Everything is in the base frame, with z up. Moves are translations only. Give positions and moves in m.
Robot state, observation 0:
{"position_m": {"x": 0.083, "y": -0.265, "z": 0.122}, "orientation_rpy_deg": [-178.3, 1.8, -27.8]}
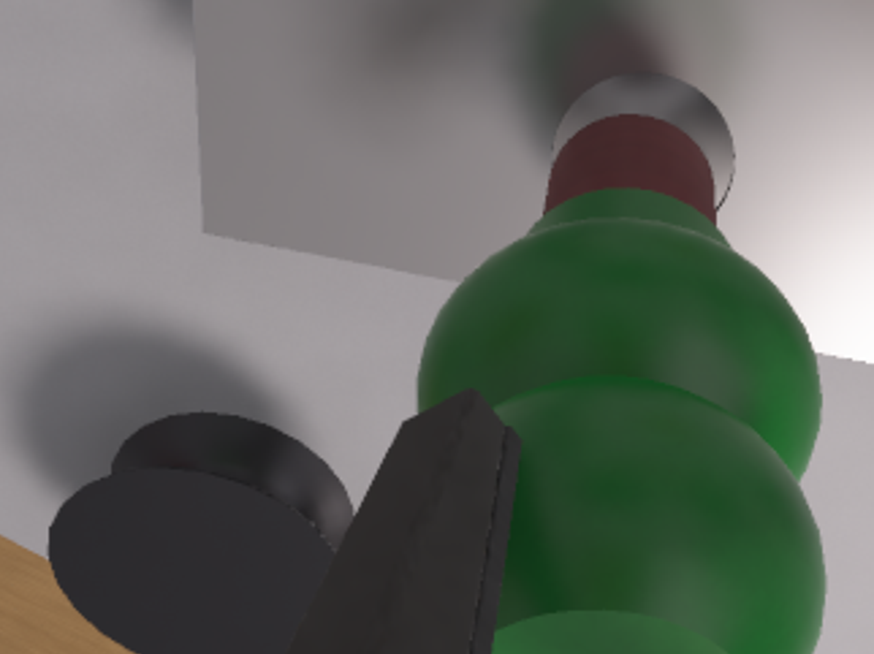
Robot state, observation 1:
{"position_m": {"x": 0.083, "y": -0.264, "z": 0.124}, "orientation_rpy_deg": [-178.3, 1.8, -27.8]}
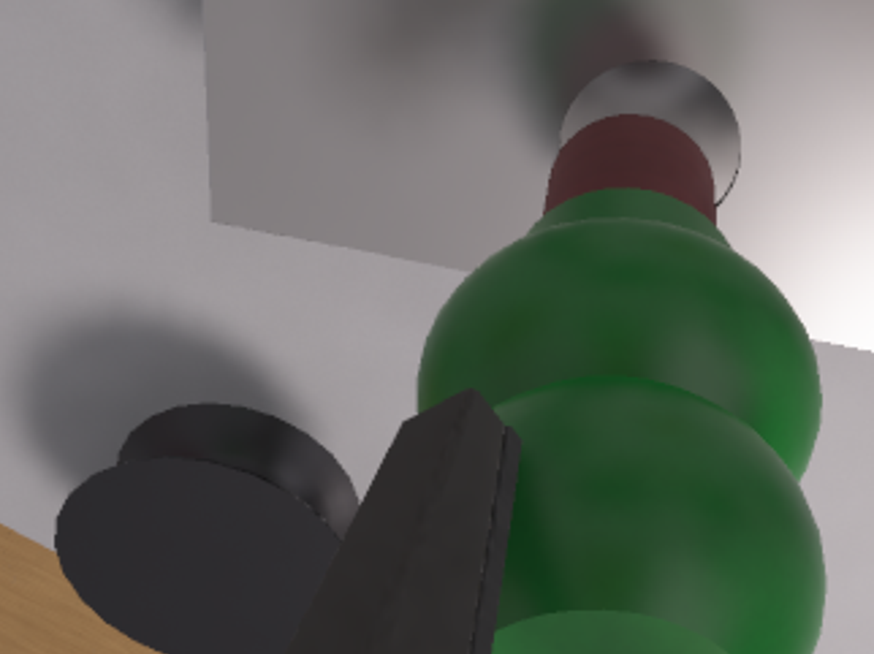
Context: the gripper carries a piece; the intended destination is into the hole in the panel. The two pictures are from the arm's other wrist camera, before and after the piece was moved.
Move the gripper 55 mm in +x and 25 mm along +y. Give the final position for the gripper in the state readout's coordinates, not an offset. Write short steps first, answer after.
Now at {"x": 0.083, "y": -0.264, "z": 0.124}
Move by {"x": 0.055, "y": 0.025, "z": 0.000}
x: 0.083 + 0.055 = 0.138
y: -0.264 + 0.025 = -0.239
z: 0.124 + 0.000 = 0.124
=> {"x": 0.138, "y": -0.239, "z": 0.124}

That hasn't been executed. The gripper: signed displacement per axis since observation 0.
{"x": 0.000, "y": 0.001, "z": 0.002}
